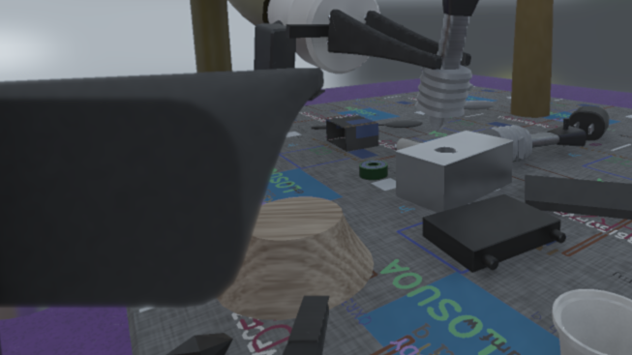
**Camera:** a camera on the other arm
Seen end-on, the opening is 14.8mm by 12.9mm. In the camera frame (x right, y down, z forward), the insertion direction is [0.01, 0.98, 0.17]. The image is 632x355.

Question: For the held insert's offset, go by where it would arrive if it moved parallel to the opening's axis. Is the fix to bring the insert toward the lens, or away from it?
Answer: Toward the lens, 5.0 mm.

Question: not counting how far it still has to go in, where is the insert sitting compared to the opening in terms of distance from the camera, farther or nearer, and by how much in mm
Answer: farther, 5.0 mm
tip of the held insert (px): (435,129)
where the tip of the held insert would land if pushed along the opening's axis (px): (435,147)
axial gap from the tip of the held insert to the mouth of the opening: 12.1 mm

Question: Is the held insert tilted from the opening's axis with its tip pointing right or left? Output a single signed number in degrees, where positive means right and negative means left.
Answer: -10

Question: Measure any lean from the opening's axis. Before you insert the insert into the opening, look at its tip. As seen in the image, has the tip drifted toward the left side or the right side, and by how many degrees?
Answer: The left side, 10 degrees
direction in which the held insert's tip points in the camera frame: [-0.14, 0.93, 0.35]

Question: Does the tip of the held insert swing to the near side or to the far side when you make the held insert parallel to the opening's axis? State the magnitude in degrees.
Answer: near side, 10°

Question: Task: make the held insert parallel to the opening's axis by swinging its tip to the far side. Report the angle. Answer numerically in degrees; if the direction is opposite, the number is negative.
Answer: -10

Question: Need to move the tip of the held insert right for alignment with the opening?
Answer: yes

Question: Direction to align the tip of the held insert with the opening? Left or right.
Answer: right
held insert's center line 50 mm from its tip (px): (450,53)
